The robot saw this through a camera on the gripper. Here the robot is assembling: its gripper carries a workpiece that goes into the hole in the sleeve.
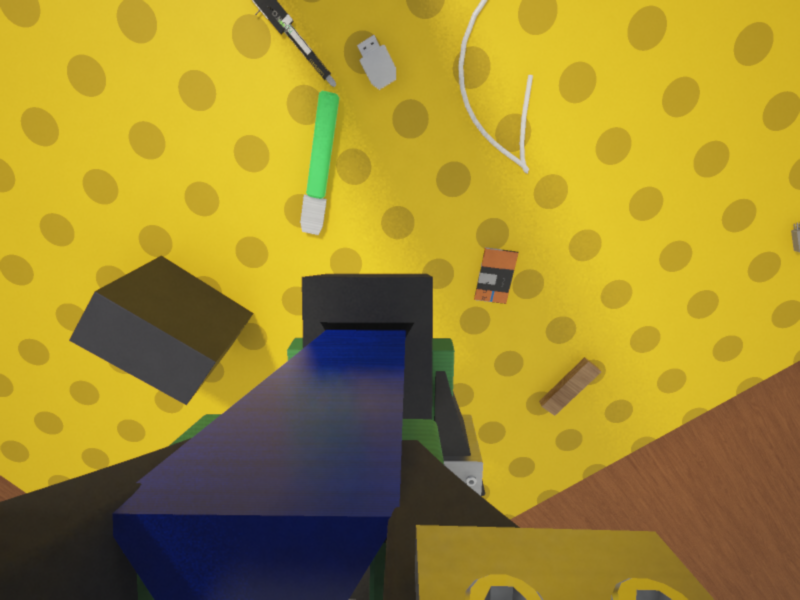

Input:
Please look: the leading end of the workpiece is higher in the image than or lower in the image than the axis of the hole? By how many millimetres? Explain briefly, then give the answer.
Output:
Tip at (365, 353), hole at (367, 349)
Gap along the axis ≈ 0.2 mm
Pushed straight in, it lands at (365, 352)
Its miss has a component of 3.5 px toward the bottom of the picture
Scale that way ≈ 2.71 px/mm
Offset = 3.5 / 2.71 = 1.3 mm
=> Lower, 1.3 mm
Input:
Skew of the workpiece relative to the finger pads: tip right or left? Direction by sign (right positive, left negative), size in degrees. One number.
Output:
1
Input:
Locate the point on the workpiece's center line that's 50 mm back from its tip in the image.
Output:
(346, 393)
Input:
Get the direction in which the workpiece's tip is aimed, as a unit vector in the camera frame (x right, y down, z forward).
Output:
[0.02, -0.08, 1.00]
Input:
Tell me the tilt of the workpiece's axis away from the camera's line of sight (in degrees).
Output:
13 degrees
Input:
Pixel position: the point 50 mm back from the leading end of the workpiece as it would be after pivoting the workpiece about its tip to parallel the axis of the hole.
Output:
(346, 394)
